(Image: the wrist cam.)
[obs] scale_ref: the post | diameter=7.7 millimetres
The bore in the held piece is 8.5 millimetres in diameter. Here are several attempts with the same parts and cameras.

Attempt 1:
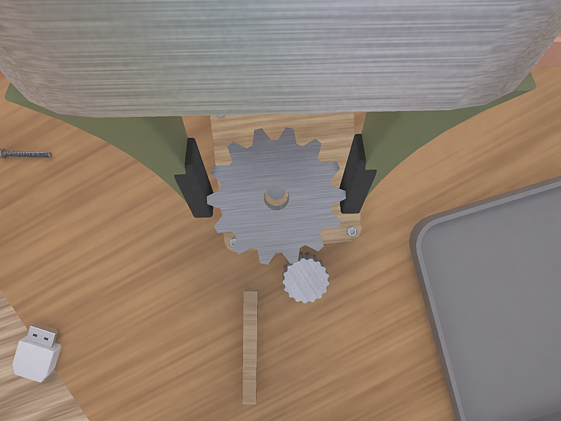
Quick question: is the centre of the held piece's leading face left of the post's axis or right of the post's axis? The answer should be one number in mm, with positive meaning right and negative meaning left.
0.0
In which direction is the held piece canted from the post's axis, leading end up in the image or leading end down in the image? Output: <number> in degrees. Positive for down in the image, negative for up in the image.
0
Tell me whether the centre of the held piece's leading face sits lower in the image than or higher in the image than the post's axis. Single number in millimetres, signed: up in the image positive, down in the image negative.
0.0

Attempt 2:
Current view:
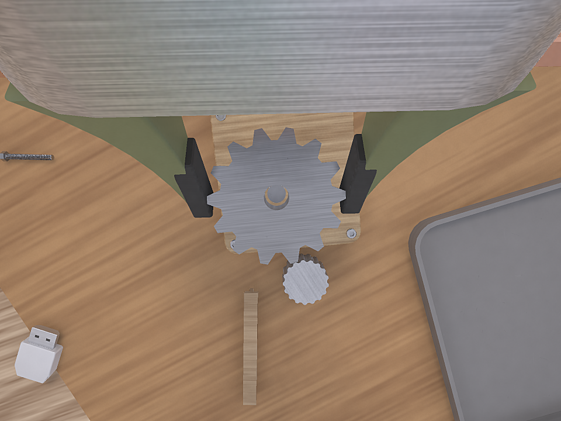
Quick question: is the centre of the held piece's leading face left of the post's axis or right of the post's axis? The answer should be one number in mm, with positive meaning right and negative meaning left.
-0.1
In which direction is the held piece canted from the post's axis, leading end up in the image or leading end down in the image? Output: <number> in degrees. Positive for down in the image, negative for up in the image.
0
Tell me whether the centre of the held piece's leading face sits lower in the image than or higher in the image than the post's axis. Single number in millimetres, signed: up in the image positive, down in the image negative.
1.4

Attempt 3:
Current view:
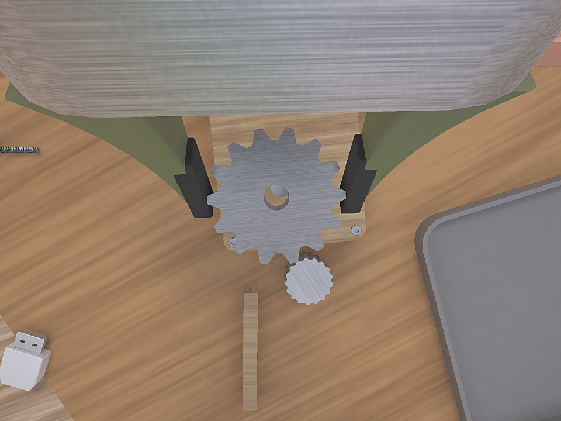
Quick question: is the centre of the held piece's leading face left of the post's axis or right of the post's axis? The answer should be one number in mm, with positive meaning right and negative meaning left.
-1.8
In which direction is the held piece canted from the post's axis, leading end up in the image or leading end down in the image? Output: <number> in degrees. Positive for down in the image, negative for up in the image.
0
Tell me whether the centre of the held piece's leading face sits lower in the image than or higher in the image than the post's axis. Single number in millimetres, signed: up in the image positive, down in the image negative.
-1.9

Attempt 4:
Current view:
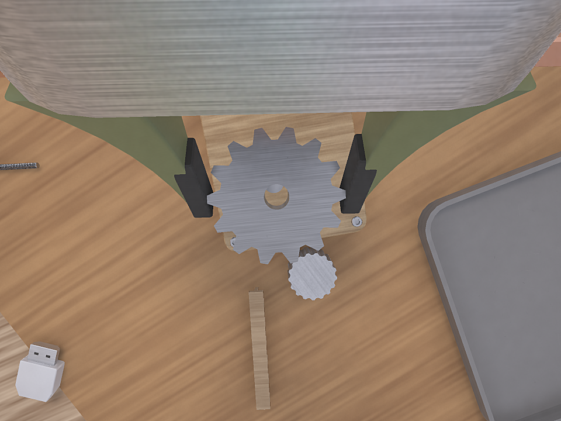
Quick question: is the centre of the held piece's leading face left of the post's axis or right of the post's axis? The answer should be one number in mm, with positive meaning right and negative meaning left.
1.0
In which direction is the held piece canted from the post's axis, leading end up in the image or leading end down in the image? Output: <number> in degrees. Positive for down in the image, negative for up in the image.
1
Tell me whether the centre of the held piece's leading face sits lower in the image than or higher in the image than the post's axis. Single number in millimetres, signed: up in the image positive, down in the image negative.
-3.5

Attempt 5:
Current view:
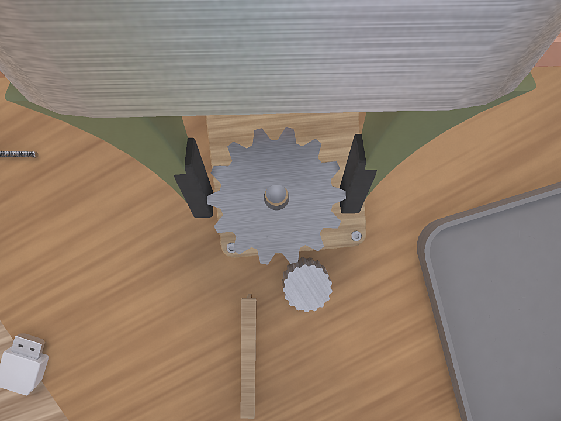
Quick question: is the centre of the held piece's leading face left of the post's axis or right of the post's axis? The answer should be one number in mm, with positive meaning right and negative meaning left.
0.1
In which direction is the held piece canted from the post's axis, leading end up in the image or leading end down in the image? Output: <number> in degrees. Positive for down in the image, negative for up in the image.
0
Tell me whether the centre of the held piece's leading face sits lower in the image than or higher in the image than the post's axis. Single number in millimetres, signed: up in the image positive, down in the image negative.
0.1
